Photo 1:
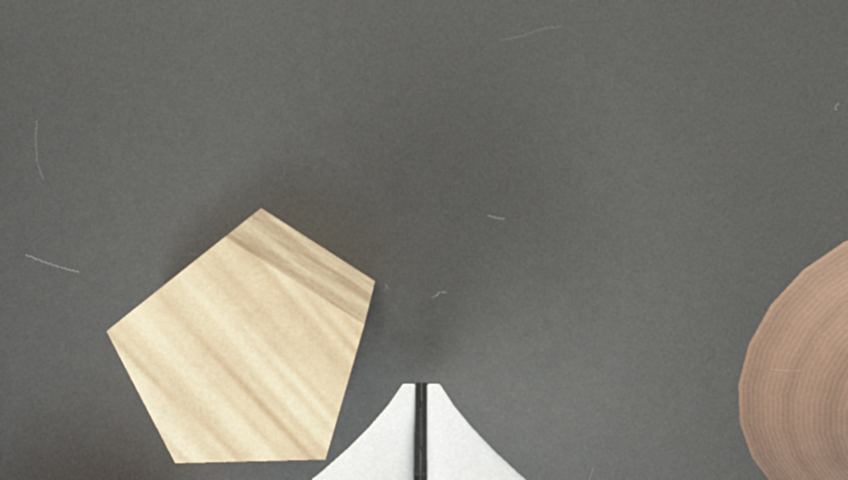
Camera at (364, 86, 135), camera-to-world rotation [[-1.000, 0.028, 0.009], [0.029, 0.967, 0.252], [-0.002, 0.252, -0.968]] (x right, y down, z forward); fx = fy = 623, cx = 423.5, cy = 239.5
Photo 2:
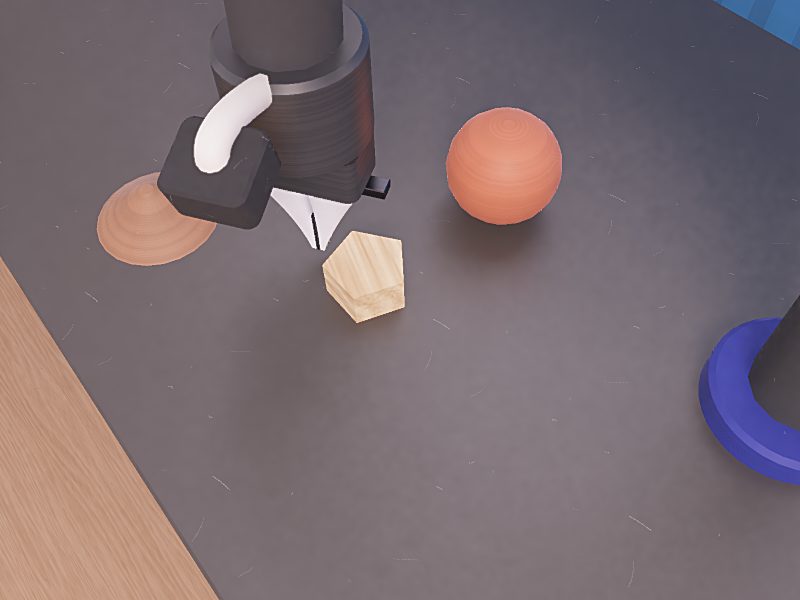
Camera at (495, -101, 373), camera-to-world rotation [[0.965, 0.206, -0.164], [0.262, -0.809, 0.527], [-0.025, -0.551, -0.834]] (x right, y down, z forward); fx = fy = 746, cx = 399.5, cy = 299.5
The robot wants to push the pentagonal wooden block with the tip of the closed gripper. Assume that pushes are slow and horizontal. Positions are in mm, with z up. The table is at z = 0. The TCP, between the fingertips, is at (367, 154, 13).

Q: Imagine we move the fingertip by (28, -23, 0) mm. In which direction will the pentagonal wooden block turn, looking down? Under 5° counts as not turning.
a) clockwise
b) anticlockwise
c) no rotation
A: b
